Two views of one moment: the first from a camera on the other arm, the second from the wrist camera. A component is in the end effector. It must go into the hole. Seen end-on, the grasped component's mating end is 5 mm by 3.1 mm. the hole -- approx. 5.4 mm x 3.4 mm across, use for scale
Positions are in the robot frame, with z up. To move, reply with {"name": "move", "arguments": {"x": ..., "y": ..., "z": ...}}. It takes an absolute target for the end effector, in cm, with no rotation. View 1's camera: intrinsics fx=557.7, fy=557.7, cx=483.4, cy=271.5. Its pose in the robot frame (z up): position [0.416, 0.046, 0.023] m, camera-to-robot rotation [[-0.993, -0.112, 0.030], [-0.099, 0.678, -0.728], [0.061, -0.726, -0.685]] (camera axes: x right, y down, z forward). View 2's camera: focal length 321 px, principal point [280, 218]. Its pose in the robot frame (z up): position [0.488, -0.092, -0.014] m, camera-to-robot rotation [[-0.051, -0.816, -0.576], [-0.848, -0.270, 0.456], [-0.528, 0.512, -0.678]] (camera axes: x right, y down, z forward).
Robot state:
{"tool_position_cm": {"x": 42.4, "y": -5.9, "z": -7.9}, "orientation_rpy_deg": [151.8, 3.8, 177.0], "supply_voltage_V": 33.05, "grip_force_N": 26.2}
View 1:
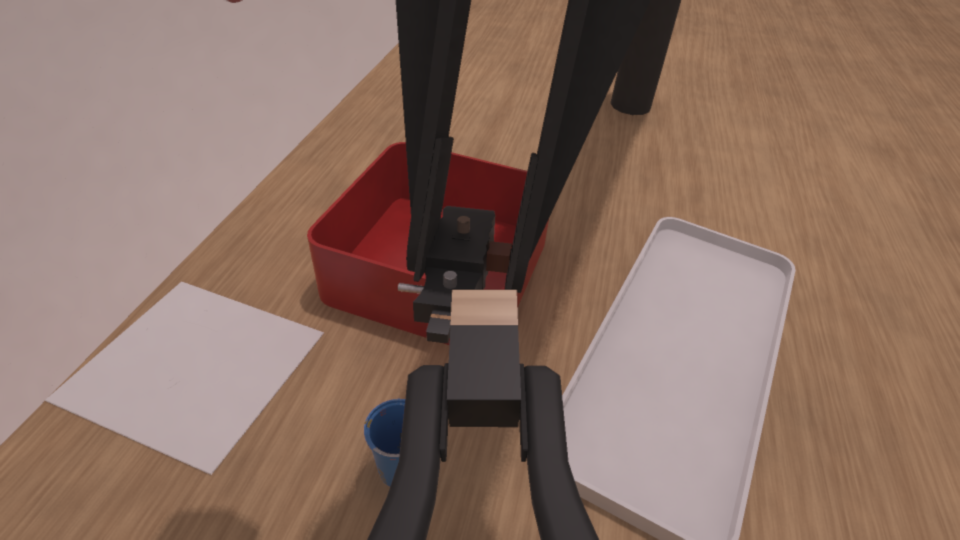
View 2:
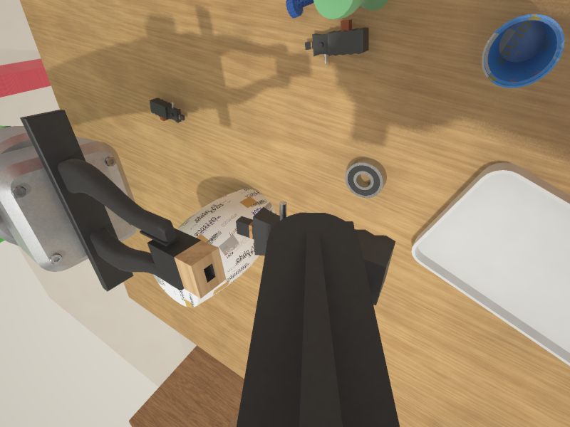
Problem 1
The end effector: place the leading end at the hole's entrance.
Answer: {"name": "move", "arguments": {"x": 41.4, "y": -5.7, "z": -6.5}}
